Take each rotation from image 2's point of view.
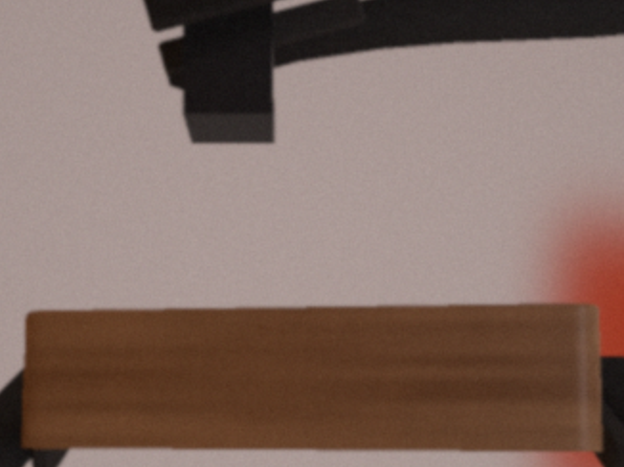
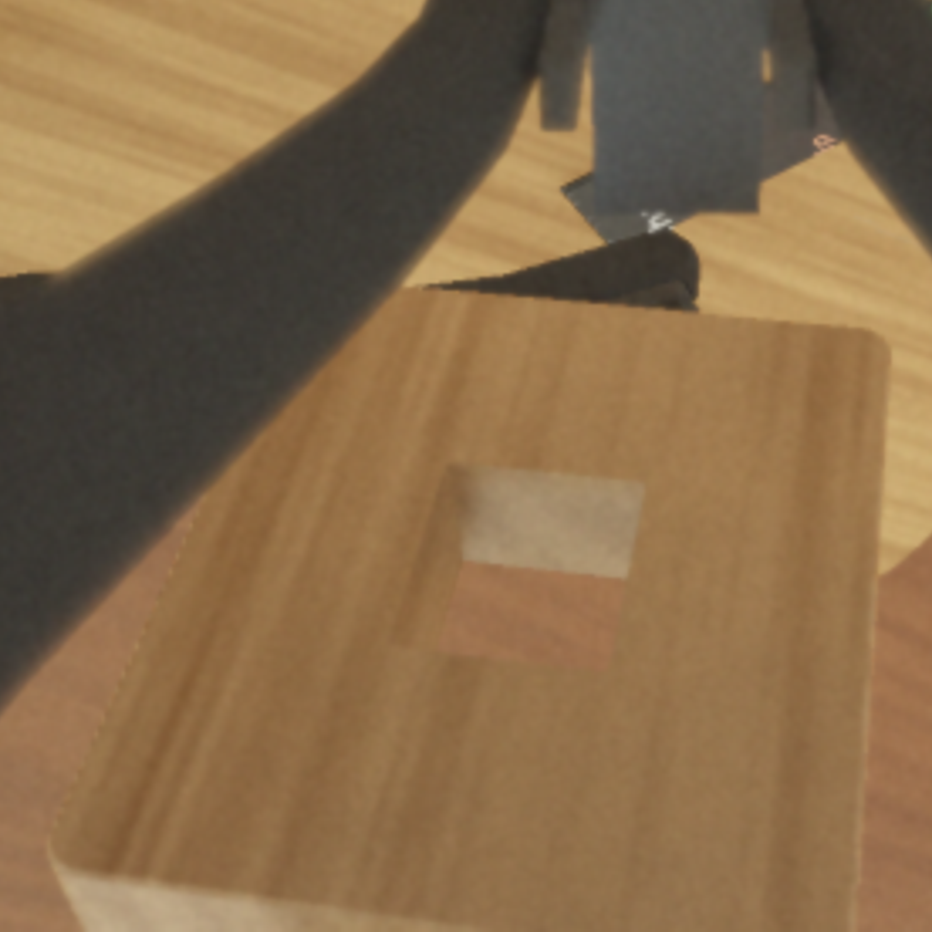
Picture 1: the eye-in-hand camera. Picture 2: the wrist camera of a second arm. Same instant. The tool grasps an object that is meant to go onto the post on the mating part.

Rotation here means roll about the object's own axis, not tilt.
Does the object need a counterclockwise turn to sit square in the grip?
Yes
